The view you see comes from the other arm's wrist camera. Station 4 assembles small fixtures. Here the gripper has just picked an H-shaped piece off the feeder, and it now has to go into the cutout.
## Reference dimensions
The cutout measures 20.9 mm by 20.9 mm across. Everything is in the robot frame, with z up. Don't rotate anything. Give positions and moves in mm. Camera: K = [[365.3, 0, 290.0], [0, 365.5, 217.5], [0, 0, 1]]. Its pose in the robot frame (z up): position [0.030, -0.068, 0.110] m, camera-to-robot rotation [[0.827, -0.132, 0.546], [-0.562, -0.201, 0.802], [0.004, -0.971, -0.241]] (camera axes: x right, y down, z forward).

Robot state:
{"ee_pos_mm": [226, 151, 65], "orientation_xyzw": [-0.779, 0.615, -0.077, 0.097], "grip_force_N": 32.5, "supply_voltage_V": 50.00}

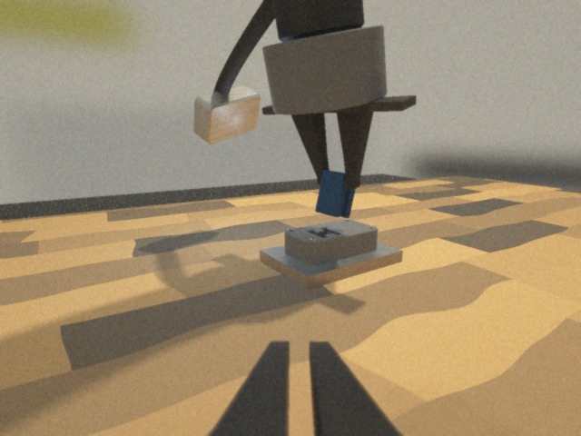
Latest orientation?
[-0.779, 0.615, -0.077, 0.097]
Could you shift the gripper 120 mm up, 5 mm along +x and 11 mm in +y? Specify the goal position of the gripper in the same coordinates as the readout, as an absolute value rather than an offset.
[231, 162, 185]
